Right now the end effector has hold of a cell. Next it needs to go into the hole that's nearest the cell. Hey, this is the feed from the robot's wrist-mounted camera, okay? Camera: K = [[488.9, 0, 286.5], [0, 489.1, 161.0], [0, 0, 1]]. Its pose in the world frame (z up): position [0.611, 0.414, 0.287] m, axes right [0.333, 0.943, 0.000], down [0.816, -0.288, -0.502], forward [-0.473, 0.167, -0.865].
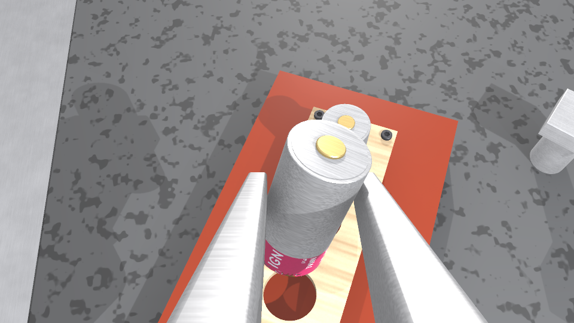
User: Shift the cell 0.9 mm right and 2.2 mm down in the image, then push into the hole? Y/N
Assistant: No. That move goes the wrong way. Swing the cell's tail end 14° left and 14° down in the image, pivoting on its tip. Shift the cell 0.9 mm right and 2.2 mm up in the image. Then guide it straight in.
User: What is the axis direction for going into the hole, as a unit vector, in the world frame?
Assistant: [0.00, 0.00, -1.00]
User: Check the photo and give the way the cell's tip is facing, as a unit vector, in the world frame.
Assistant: [0.15, -0.31, -0.94]
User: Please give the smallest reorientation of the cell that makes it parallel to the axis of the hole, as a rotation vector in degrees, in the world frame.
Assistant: [18, 9, 0]
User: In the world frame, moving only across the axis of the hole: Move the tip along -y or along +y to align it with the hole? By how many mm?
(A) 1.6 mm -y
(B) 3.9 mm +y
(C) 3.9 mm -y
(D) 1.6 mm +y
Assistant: D
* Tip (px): (288, 245)
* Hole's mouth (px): (289, 293)
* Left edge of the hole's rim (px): (263, 293)
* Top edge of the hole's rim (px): (289, 267)
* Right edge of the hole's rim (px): (316, 293)
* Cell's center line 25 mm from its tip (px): (307, 202)
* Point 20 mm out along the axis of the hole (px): (290, 281)
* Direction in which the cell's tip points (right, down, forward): [-0.24, 0.68, 0.69]
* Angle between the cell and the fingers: 75°
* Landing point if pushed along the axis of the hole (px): (288, 297)
